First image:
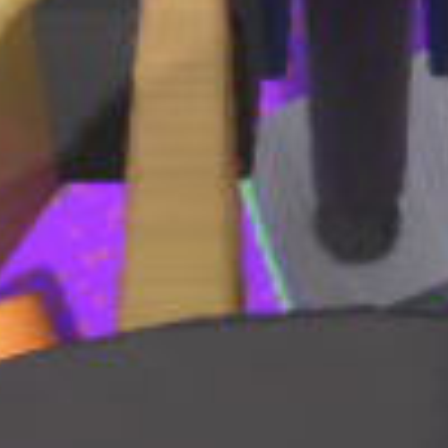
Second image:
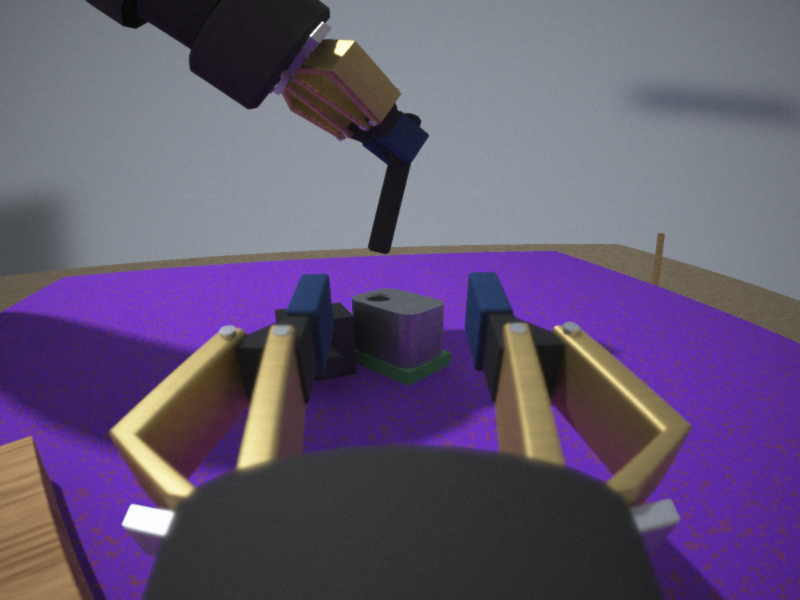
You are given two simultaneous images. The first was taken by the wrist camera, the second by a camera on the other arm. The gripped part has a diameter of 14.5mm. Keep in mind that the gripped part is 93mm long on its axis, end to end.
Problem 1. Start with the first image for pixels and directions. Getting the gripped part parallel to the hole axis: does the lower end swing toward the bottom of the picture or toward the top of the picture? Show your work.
Lower end at [358, 182]
30 mm back along its center line: [357, 81]
If it were straight, that would be at [373, 140]
The difference has a component of 61.6 px toward the top of the picture
At about 7.34 px/mm, that's 61.6 / 7.34 = 8.4 mm
Its rear end leans asin(8.4 / 30) = 16° that way, so its lower end points toward the bottom of the picture
So: up
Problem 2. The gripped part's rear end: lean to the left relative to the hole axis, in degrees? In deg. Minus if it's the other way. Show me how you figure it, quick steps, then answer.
Lower end at [358, 182]
30 mm back along its center line: [357, 81]
If it were straight, that would be at [373, 140]
The difference has a component of 15.2 px to the left
At about 7.4 px/mm, that's 15.2 / 7.4 = 2.1 mm
Its rear end leans asin(2.1 / 30) = 4° that way, so its lower end points to the right
So: 4
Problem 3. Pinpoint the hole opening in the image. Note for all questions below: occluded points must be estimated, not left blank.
[359, 218]
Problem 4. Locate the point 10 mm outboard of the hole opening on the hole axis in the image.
[363, 208]
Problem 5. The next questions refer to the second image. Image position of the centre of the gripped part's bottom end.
[378, 252]
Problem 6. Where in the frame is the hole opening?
[378, 297]
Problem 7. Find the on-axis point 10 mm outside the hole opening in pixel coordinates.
[378, 282]
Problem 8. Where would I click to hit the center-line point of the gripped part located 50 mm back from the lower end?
[396, 177]
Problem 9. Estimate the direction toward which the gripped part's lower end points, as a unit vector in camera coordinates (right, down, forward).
[-0.23, 0.97, 0.10]
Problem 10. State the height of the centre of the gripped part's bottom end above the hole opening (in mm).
29.2 mm
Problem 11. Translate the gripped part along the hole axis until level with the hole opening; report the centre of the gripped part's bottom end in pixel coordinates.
[378, 296]
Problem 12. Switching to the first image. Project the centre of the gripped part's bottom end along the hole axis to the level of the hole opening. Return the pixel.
[347, 213]
